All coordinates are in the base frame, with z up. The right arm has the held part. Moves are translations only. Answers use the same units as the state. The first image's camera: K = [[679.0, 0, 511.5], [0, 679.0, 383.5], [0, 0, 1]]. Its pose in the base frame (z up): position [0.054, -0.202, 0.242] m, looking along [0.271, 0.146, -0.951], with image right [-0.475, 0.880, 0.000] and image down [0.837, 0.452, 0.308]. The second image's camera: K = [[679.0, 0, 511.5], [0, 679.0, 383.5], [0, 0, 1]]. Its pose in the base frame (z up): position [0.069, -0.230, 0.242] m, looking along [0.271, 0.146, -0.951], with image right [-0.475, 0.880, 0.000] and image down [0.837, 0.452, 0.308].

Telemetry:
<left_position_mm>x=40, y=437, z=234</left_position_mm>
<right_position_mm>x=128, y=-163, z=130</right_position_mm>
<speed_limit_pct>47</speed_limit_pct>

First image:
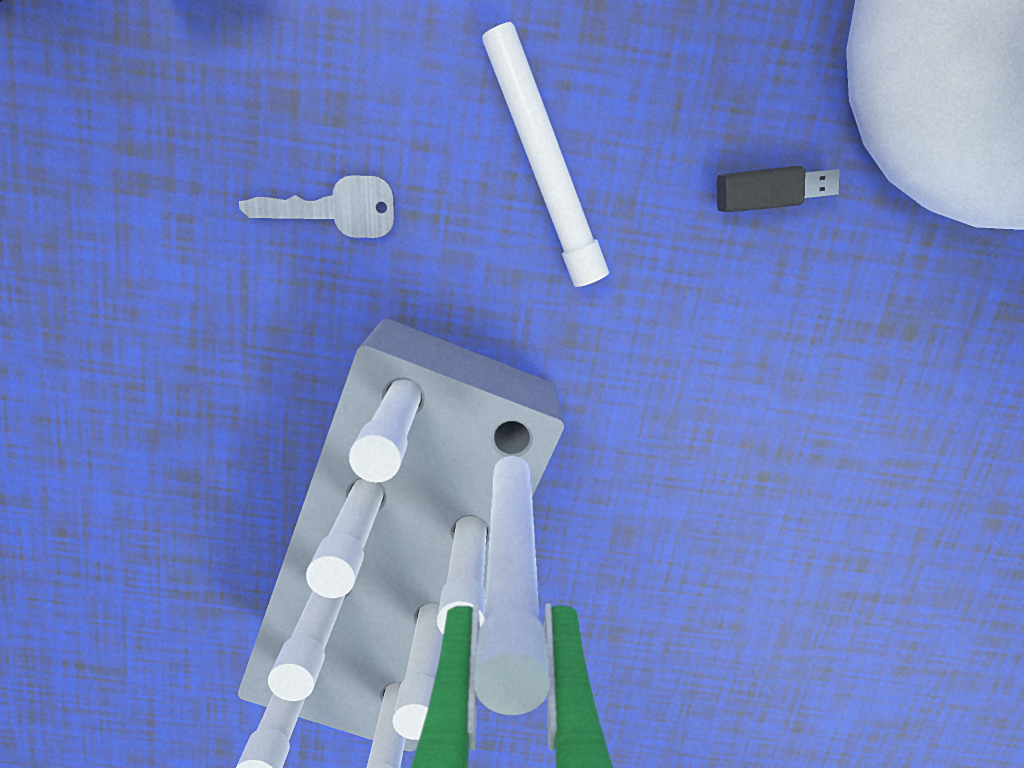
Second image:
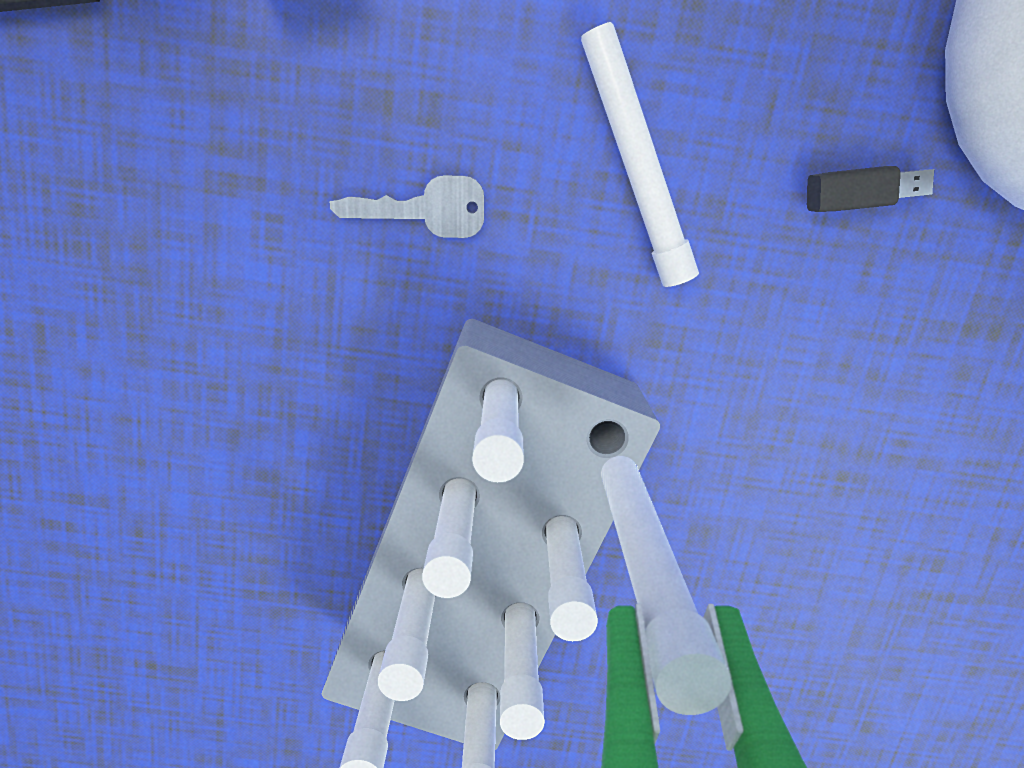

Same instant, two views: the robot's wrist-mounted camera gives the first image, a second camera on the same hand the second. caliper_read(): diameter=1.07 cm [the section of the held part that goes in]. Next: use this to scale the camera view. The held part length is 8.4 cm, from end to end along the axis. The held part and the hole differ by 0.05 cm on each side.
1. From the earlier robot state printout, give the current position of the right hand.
x=128, y=-163, z=130

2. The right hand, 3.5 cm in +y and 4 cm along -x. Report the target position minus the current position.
x=-40, y=35, z=0

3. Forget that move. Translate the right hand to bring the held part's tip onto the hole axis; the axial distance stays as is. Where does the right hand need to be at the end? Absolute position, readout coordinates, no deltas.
x=128, y=-163, z=130
